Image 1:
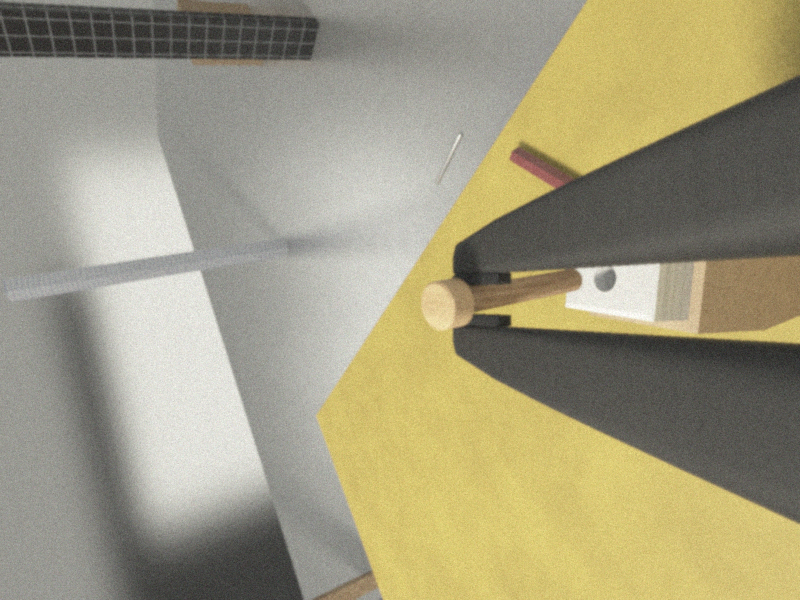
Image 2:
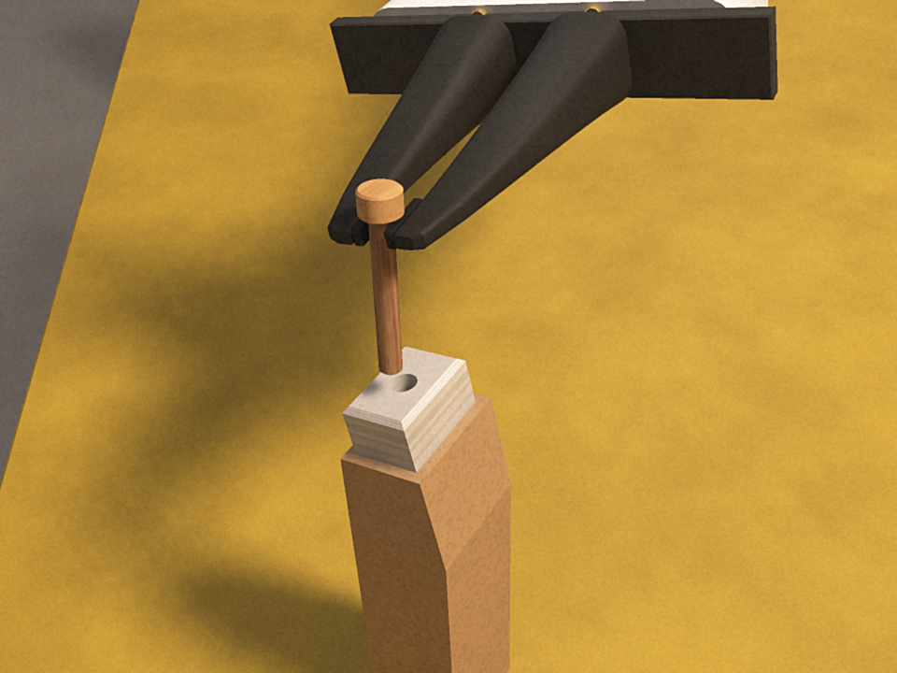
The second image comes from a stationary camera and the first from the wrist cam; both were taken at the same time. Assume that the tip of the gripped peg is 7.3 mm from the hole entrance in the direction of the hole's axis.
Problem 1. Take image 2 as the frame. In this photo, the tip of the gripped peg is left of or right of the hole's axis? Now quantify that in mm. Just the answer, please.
left, 2.0 mm
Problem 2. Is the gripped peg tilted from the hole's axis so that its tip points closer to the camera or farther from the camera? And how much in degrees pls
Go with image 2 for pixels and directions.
closer, 1°
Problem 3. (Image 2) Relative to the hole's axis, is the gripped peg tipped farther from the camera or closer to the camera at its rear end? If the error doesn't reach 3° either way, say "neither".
neither
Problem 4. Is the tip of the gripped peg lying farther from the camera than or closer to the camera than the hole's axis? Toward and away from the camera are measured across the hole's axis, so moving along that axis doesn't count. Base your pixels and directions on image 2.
closer
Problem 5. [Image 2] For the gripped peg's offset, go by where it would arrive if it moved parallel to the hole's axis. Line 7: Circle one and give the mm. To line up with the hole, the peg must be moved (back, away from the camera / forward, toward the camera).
Back, away from the camera, 3.1 mm
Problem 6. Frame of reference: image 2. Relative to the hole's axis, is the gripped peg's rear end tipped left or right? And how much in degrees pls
right, 10°
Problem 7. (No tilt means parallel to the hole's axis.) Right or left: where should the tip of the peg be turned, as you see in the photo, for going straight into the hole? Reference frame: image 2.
right
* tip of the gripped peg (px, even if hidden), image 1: (573, 279)
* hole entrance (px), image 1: (604, 278)
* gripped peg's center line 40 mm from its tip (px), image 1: (462, 301)
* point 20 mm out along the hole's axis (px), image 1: (548, 276)
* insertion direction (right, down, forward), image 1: [0.87, 0.00, 0.50]
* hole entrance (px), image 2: (403, 382)
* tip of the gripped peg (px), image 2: (390, 369)
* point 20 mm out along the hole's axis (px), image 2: (384, 317)
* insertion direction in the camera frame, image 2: [0.20, 0.79, 0.58]
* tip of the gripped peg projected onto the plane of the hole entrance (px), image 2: (397, 392)
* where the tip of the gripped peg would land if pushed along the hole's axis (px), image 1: (593, 280)
